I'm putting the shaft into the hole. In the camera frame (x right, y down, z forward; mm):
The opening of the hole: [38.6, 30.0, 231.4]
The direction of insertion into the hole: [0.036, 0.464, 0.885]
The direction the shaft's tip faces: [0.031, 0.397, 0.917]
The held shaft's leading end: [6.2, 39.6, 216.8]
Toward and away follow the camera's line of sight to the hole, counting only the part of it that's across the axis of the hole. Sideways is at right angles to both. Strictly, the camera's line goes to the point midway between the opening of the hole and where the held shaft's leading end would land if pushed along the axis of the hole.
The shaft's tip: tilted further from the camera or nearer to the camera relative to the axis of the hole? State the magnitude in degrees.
Further, 4°
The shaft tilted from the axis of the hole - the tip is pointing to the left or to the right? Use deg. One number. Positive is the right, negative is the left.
-1
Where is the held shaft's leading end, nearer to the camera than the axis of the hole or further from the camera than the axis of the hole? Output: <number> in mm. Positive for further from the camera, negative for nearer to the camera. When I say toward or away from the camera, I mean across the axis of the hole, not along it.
-21.4
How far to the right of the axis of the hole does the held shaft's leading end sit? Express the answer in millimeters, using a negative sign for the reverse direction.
-28.5
